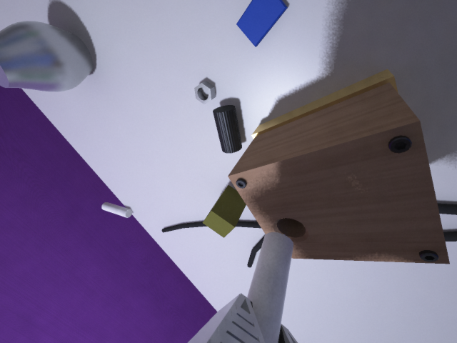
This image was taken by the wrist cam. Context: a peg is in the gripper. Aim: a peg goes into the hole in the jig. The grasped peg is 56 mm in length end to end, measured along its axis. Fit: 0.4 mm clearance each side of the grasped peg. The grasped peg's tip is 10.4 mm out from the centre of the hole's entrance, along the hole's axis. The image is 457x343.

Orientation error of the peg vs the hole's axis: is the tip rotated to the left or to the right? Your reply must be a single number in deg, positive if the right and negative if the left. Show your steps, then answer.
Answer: Tip at [278, 240]
30 mm back along its center line: [263, 309]
If it were straight, that would be at [261, 306]
The difference has a component of 2.7 px to the right
At about 2.9 px/mm, that's 2.7 / 2.9 = 0.9 mm
Its tail end leans asin(0.9 / 30) = 2° that way, so its tip points to the left
Answer: -2

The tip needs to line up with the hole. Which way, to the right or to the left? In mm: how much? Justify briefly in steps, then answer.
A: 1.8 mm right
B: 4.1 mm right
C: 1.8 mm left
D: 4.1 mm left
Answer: Tip at [278, 240], hole at [290, 230]
Gap along the axis ≈ 10.4 mm
Pushed straight in, it lands at [283, 223]
Its miss has a component of 8.5 px to the left
Scale that way ≈ 2.05 px/mm
Offset = 8.5 / 2.05 = 4.1 mm
Answer: B

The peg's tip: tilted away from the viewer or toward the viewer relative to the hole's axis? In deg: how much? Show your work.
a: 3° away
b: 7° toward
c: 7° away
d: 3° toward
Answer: If it were straight, the peg would be seen about 55° from end-on
It's seen about 58° from end-on
Its tail end leans 58 - 55 = 3° away from the viewer, so its tip points toward the viewer
Answer: d

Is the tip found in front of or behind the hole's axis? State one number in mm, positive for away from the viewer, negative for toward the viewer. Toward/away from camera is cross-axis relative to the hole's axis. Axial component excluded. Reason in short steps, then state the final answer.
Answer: Tip at [278, 240], hole at [290, 230]
Gap along the axis ≈ 10.4 mm
Pushed straight in, it lands at [283, 223]
Its miss has a component of 4.2 px toward the viewer
Scale that way ≈ 1.24 px/mm
Offset = 4.2 / 1.24 = 3.4 mm
Answer: -3.4
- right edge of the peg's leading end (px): [291, 244]
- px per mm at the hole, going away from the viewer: 1.2
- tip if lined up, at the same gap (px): [286, 247]
